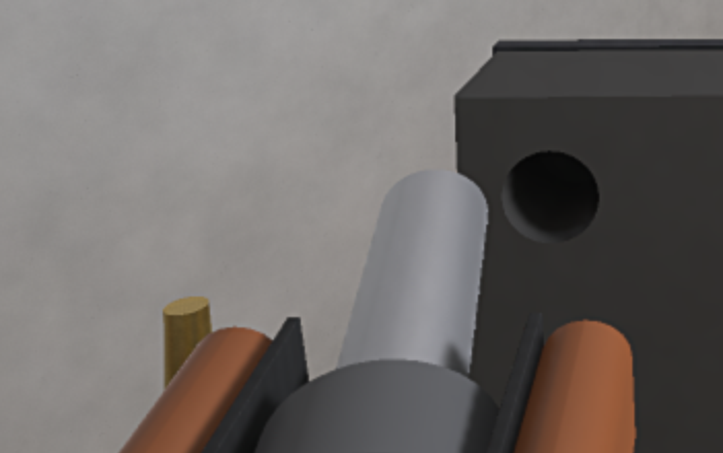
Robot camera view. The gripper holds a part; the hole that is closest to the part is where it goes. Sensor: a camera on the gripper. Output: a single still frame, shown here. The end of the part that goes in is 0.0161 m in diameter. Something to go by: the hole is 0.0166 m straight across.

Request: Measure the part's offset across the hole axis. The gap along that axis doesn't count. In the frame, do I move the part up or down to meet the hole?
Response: down
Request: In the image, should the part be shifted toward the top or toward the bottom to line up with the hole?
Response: Toward the bottom
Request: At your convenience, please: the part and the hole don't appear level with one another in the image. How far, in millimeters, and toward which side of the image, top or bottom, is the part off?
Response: Toward the top, 4 mm
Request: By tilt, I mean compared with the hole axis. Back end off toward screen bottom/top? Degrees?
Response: Toward screen bottom, 12.0°
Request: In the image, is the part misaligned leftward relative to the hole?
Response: Yes
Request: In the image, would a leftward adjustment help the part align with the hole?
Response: No
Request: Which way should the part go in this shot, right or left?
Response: It should go right.
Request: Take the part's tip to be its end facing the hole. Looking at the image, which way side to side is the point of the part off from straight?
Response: Left
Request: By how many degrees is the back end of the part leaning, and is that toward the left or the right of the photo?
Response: 9.1°, toward the right.
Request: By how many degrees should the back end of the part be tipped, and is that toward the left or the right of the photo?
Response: 9.1°, toward the left.
